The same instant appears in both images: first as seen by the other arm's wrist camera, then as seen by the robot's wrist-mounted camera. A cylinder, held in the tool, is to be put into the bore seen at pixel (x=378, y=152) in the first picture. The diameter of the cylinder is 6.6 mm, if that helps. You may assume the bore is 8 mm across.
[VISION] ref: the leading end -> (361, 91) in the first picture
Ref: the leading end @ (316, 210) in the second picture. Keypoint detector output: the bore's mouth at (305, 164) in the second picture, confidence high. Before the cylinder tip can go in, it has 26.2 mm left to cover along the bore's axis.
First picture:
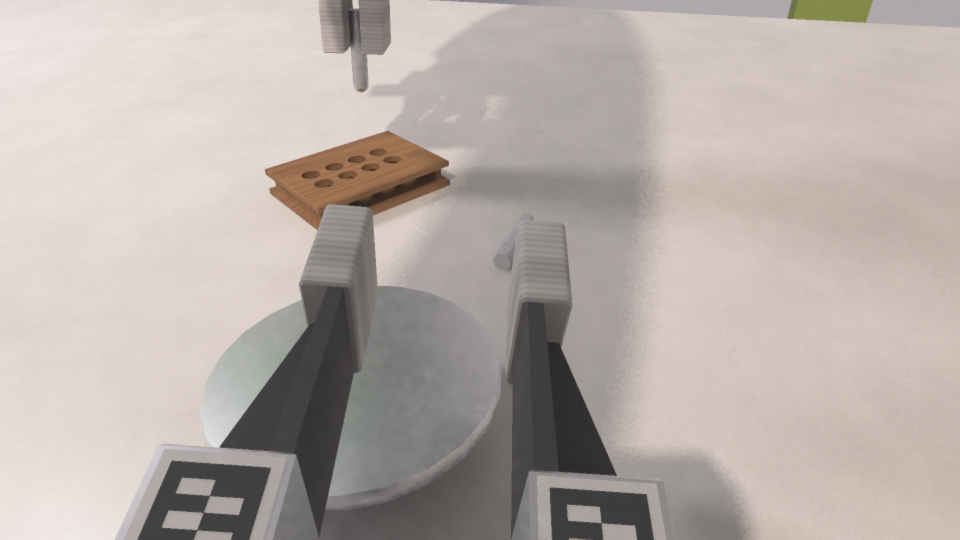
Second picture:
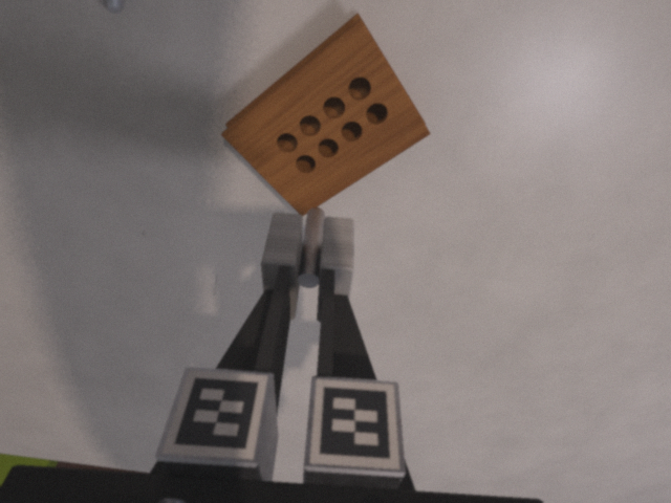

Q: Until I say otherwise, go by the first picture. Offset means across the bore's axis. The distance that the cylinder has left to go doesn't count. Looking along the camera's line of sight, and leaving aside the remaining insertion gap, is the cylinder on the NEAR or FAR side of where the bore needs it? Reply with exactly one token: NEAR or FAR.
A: FAR
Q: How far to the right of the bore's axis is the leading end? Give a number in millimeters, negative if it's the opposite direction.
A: -4.0
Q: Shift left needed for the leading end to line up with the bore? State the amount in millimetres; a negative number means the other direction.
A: -4.0
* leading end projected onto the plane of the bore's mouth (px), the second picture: (317, 173)
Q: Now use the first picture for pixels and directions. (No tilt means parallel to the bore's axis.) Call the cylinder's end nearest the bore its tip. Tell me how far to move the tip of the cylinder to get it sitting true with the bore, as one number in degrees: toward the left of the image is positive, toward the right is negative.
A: -3.9°
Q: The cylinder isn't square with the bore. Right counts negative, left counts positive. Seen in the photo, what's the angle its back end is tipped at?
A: -3.9°
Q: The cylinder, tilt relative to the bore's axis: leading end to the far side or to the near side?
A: near side
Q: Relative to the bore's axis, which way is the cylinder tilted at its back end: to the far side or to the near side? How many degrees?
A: 3.2° to the far side
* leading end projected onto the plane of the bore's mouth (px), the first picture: (368, 148)
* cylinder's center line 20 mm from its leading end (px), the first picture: (358, 43)
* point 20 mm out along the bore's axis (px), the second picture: (303, 190)
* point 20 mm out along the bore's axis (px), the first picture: (373, 109)
